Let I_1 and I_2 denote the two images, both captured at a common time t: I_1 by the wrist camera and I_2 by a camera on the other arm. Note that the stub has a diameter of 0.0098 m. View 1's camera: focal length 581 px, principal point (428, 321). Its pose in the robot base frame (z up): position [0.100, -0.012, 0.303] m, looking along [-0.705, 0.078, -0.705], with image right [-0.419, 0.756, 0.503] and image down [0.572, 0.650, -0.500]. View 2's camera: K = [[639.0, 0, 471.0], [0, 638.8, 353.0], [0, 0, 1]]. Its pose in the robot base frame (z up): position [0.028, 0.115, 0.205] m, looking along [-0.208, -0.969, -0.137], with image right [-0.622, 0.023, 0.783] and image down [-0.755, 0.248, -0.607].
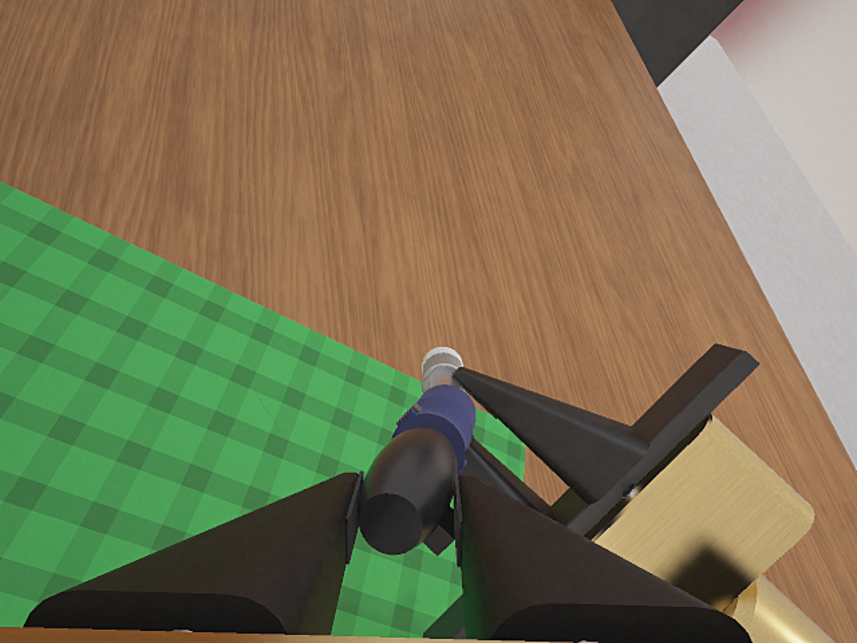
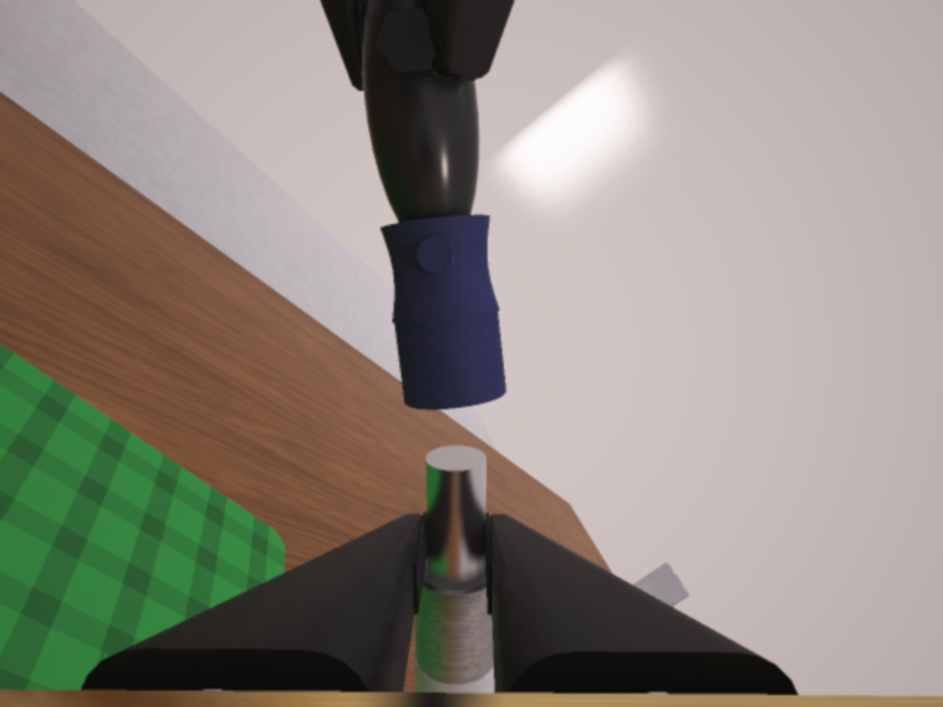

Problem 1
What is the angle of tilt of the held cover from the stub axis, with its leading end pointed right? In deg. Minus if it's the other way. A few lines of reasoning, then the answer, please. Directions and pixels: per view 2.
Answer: Leading end at (455, 397)
50 mm back along its center line: (416, 64)
If it were straight, that would be at (454, 50)
The difference has a component of 38.8 px left
At about 7.08 px/mm, that's 38.8 / 7.08 = 5.5 mm
Its tail end leans asin(5.5 / 50) = 6° that way, so its leading end points right
Final answer: 6
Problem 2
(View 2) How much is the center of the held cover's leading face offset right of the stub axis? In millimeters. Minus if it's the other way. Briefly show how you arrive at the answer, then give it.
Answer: Leading end at (455, 397), stub at (455, 457)
Gap along the axis ≈ 10.1 mm
Pushed straight on, it lands at (455, 457)
Its miss has a component of 0.0 px right
Scale that way ≈ 6.23 px/mm
Offset = 0.0 / 6.23 = 0.0 mm
Final answer: 0.0
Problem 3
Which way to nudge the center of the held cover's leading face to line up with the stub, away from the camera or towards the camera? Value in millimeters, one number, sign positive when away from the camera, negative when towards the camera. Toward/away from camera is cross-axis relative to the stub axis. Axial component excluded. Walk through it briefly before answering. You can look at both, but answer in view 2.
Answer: View 2: leading end at (455, 397), stub at (455, 457)
View 1: leading end at (446, 414), stub at (445, 403)
Let g be the gap along the axis, d the offset away from view 2's camera, and s the offset to the right in view 2
s ≈ 0.0 mm
In view 2 it looks 9.2 mm out along the axis: 0.91 g + 0.41 d = 9.2
In view 1 it looks 2.7 mm out along the axis: 0.28 g - 0.69 d - 0.67 s = 2.7
Solving: g = 10.0 mm, d = 0.2 mm
Final answer: -0.2
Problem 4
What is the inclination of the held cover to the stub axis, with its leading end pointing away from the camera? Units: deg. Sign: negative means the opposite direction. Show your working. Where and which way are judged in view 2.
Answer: If it were straight, the held cover would be seen about 71° from end-on
It's seen about 79° from end-on
Its tail end leans 79 - 71 = 8° away from the camera, so its leading end points towards the camera
Final answer: -8
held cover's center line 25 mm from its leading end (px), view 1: (429, 447)
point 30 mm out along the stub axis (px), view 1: (448, 440)
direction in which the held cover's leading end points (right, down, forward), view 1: [0.18, -0.14, 0.97]
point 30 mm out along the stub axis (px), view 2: (455, 270)
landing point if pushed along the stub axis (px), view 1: (445, 403)
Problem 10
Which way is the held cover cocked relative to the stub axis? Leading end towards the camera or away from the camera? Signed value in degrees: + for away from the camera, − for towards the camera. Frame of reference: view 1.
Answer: 1
